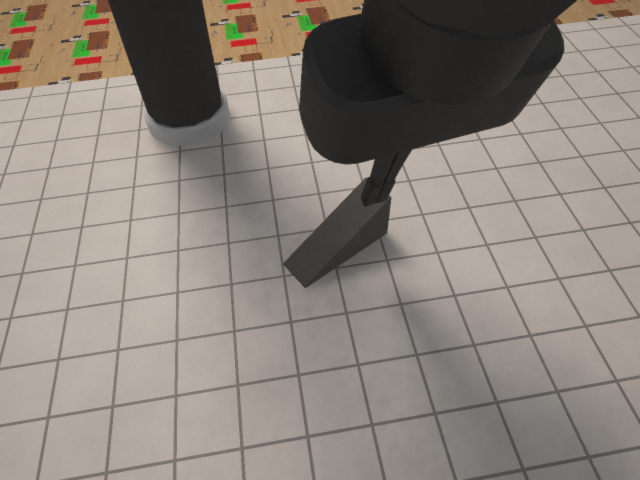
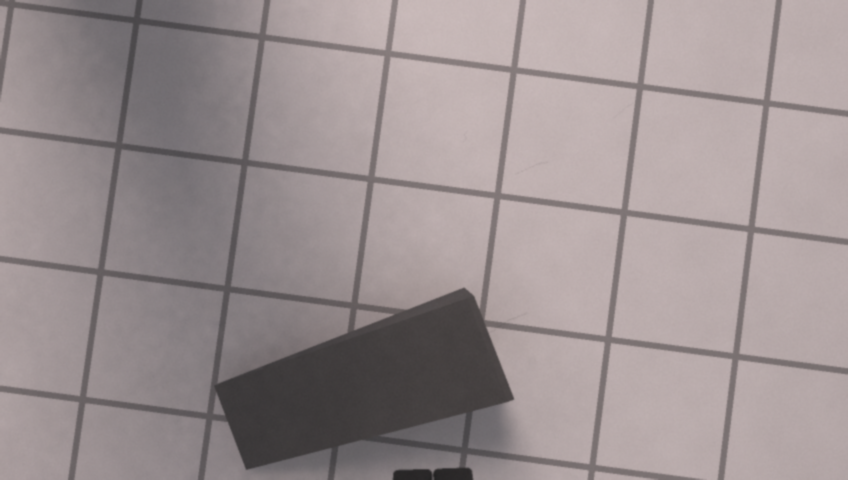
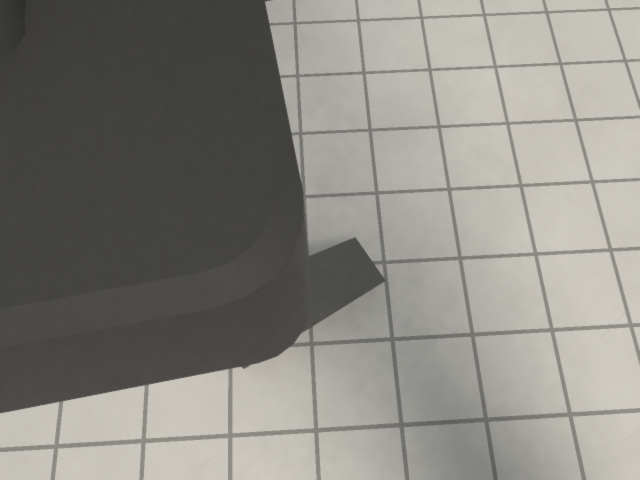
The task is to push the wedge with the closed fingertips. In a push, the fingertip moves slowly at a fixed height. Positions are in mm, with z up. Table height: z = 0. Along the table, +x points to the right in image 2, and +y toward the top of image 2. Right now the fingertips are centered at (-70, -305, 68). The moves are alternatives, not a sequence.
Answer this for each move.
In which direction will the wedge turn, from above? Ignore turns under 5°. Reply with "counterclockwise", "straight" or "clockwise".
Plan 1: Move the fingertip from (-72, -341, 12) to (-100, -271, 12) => clockwise
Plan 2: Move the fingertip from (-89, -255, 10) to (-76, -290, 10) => clockwise
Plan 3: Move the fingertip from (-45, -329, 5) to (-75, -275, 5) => counterclockwise
